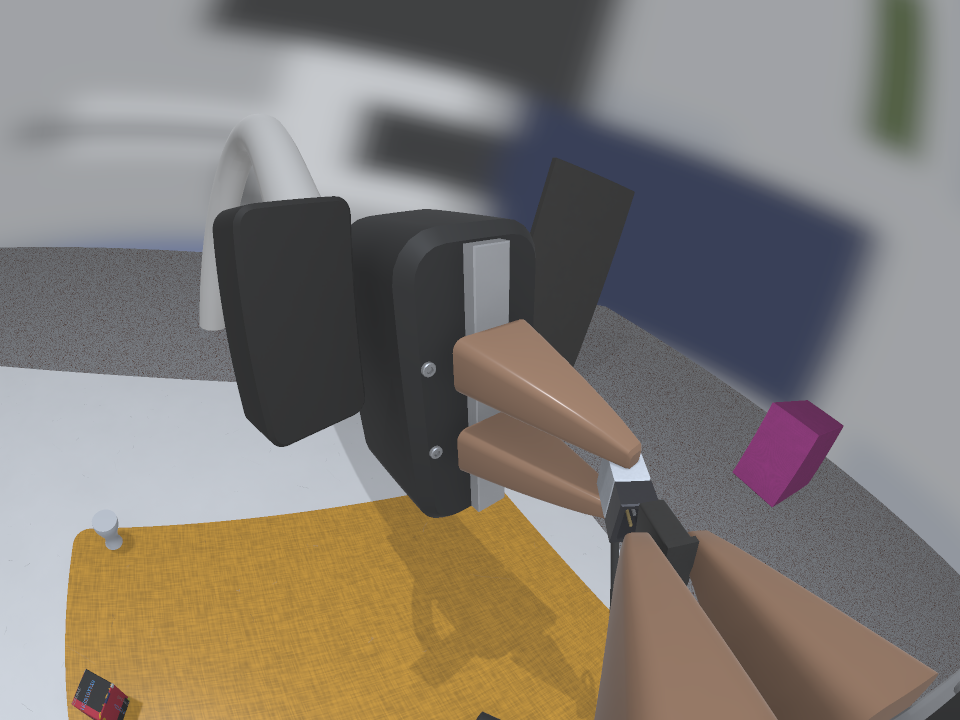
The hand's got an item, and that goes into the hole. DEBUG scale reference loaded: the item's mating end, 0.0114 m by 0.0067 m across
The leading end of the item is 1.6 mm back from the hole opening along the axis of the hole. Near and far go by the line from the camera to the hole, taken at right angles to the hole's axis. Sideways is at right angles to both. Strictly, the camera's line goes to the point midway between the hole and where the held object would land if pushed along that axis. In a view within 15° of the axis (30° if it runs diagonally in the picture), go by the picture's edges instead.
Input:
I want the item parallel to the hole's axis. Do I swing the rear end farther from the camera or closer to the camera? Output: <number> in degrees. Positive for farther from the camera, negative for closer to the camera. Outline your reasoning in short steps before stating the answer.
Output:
Tip at (648, 519)
10 mm back along its center line: (664, 544)
If it were straight, that would be at (658, 551)
The difference has a component of 4.1 px closer to the camera
At about 2.35 px/mm, that's 4.1 / 2.35 = 1.7 mm
Its rear end leans asin(1.7 / 10) = 10° that way, so its tip points farther from the camera
Answer: 10

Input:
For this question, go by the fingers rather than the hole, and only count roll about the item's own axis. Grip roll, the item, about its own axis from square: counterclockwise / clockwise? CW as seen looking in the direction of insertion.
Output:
Counterclockwise

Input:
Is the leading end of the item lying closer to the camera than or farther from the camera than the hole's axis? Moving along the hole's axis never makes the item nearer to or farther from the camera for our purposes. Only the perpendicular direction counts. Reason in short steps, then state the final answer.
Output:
Tip at (648, 519), hole at (634, 524)
Gap along the axis ≈ 1.6 mm
Pushed straight in, it lands at (647, 514)
Its miss has a component of 4.9 px closer to the camera
Scale that way ≈ 2.41 px/mm
Offset = 4.9 / 2.41 = 2.0 mm
Answer: Closer

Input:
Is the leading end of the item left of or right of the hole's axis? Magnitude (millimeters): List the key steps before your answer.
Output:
Tip at (648, 519), hole at (634, 524)
Gap along the axis ≈ 1.6 mm
Pushed straight in, it lands at (647, 514)
Its miss has a component of 15.7 px right
Scale that way ≈ 4.02 px/mm
Offset = 15.7 / 4.02 = 3.9 mm
Answer: 3.9 mm right

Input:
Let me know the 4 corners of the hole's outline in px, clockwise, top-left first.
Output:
(625, 509), (653, 508), (641, 538), (615, 539)

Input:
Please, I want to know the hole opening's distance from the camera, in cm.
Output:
10.7 cm

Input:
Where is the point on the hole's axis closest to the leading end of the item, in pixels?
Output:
(635, 529)
